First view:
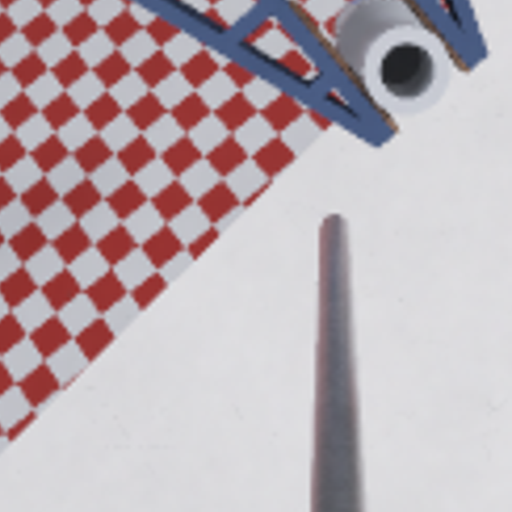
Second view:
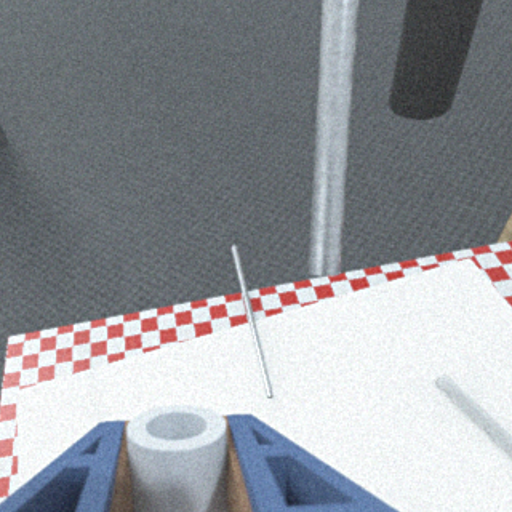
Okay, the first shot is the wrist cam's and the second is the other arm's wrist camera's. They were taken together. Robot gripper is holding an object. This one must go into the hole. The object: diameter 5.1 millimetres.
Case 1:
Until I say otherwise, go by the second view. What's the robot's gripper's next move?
Shift the object 24.0 mm to the left and 14.3 mm toward the viewer. Then slide it straight in.
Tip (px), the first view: (334, 229)
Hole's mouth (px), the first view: (407, 70)
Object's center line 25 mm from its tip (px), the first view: (335, 267)
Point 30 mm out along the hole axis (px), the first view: (421, 86)
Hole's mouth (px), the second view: (176, 425)
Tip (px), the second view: (323, 273)
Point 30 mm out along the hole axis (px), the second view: (166, 234)
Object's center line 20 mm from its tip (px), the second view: (331, 148)
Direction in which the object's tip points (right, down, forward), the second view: [0.01, 0.97, 0.24]
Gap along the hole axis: 21.5 mm
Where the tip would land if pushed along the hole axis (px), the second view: (319, 392)
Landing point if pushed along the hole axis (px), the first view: (332, 205)
